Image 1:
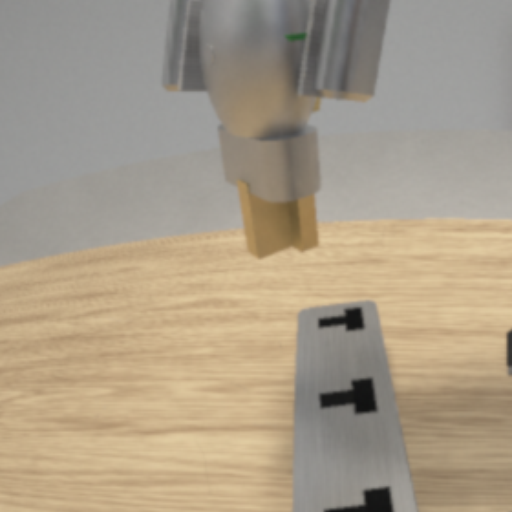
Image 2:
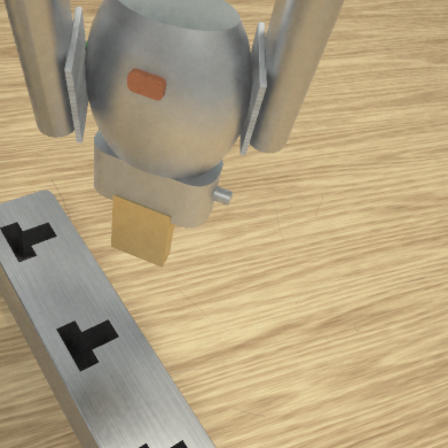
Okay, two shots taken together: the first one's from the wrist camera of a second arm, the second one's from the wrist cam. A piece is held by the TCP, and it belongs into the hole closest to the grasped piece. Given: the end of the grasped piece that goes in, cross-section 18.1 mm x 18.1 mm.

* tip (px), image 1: (278, 247)
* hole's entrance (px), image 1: (347, 397)
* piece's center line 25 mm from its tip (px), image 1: (269, 171)
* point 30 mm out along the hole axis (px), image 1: (337, 327)
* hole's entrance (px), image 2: (91, 338)
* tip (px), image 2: (148, 238)
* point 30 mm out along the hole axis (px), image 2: (97, 299)
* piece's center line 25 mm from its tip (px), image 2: (154, 185)
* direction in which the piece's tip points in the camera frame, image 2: [-0.12, 0.65, 0.75]
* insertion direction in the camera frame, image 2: [-0.20, 0.62, 0.76]
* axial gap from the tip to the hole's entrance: 60.8 mm
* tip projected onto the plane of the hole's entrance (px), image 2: (125, 327)
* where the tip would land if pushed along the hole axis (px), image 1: (307, 399)

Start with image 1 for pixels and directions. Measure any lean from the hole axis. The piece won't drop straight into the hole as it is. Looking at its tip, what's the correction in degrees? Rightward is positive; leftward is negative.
+2°

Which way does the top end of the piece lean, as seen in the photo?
Right

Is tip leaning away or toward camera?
away

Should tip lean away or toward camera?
toward

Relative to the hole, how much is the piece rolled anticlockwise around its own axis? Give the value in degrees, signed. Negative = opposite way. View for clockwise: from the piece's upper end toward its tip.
34

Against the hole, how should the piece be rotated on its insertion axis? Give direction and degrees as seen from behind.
Clockwise 34°

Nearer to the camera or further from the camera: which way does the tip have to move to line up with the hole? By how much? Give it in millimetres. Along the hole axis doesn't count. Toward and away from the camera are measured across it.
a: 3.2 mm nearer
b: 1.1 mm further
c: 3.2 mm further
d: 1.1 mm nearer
a

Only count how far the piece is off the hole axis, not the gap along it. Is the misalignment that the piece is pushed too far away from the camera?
Yes

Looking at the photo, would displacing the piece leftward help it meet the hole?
No
